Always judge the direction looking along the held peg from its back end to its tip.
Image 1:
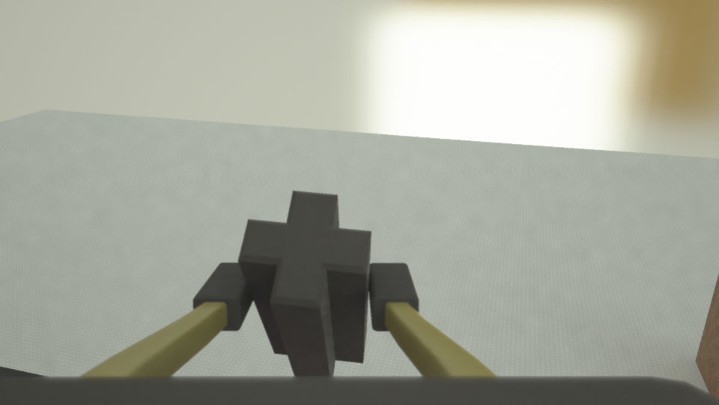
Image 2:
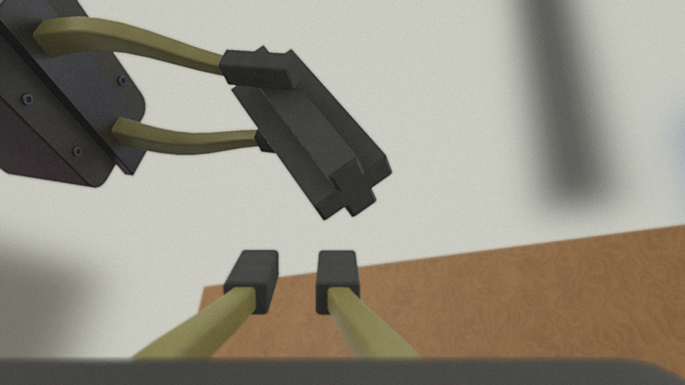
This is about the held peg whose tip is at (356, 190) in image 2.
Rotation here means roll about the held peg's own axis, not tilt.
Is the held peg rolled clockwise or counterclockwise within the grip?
Clockwise
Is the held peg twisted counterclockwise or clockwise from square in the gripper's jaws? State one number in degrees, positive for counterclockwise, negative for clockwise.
-6
